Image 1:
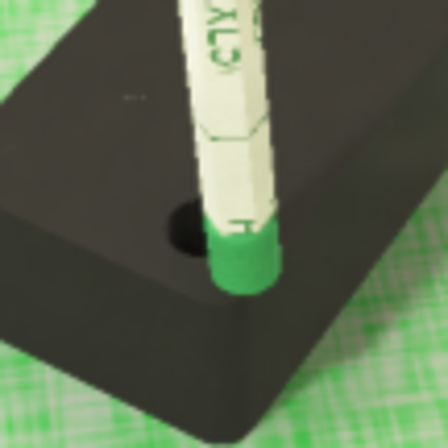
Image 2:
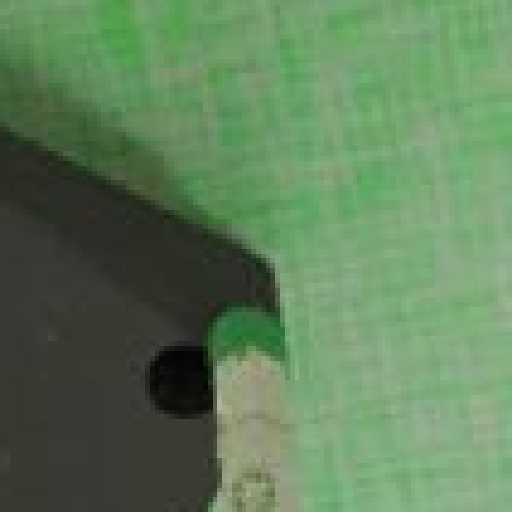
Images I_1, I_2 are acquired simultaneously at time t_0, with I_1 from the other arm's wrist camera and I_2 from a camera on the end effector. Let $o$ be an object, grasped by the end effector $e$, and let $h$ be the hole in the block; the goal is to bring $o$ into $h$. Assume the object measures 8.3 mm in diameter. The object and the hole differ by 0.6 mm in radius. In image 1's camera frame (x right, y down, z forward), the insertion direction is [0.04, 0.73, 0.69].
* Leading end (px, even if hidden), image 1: (246, 272)
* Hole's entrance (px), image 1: (203, 228)
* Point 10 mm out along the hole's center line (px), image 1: (201, 172)
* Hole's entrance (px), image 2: (185, 381)
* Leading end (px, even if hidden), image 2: (245, 337)
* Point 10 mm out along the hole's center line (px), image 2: (184, 416)
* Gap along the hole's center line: 0.3 mm
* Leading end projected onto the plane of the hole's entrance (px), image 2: (245, 336)
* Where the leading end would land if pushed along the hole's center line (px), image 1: (246, 274)
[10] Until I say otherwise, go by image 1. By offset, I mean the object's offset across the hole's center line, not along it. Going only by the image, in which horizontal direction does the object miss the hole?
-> Rightward
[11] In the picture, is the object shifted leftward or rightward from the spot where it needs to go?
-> It's shifted rightward.
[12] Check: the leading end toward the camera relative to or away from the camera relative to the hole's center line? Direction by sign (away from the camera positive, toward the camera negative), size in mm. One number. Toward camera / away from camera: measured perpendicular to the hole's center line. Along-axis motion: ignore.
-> -7.6
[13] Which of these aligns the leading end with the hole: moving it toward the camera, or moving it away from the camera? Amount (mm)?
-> Away, 7.6 mm
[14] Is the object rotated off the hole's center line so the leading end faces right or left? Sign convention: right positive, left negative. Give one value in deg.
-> +3.1
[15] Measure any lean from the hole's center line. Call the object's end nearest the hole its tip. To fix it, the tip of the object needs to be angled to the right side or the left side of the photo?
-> It needs to be angled to the left side.
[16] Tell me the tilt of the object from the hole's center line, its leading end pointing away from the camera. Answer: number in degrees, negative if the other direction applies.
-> +0.7
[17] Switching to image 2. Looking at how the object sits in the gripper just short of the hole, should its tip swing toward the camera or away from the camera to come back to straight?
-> Its tip should swing 3.1° away from the camera.
